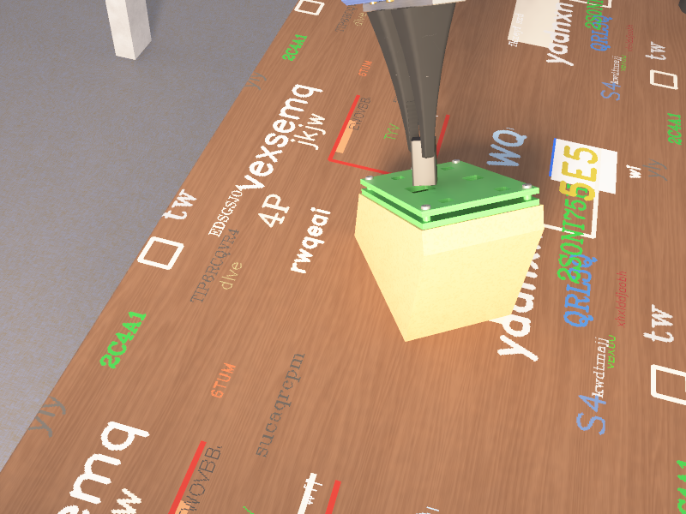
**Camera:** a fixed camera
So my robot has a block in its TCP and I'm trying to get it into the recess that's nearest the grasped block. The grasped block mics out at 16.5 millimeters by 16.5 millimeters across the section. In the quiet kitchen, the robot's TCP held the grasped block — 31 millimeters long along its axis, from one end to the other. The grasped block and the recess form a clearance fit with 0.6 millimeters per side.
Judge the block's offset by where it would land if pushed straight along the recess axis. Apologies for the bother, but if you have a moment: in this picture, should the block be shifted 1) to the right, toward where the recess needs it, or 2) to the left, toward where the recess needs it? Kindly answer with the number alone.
2

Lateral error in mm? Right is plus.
4 mm
